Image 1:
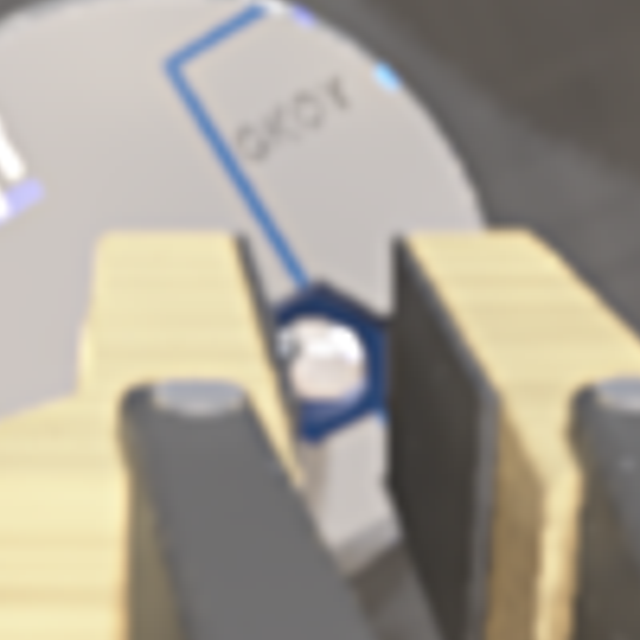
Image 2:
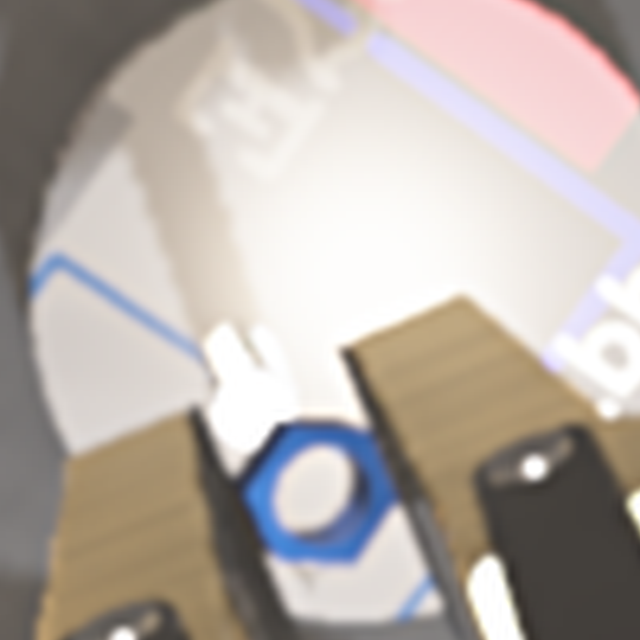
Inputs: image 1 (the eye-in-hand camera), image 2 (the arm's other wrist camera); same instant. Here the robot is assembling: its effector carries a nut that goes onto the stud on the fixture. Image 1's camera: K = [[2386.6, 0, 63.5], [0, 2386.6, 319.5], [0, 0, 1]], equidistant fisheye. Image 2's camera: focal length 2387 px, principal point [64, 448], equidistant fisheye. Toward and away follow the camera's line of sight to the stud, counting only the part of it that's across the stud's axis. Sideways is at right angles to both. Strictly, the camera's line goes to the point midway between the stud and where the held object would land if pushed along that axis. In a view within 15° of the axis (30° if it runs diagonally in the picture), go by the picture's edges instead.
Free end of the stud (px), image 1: [326, 382]
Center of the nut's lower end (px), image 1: [320, 351]
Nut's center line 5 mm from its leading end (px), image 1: [313, 370]
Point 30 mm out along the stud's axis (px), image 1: [377, 521]
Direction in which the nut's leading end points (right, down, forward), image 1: [0.20, -0.25, 0.95]
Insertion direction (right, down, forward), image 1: [0.00, -0.26, 0.96]
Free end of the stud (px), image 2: [255, 410]
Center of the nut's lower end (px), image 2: [303, 482]
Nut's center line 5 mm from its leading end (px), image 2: [324, 496]
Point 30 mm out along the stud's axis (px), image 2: [293, 532]
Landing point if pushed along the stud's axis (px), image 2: [294, 456]
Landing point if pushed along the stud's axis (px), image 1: [310, 325]
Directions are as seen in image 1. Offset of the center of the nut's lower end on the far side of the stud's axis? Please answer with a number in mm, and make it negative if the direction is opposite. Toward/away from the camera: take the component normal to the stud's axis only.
-4.6
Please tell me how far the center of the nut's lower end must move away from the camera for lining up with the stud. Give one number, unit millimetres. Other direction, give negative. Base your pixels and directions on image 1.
4.6
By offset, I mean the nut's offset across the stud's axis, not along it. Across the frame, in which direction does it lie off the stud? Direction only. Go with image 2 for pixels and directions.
right
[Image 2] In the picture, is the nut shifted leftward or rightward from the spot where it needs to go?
It's shifted rightward.
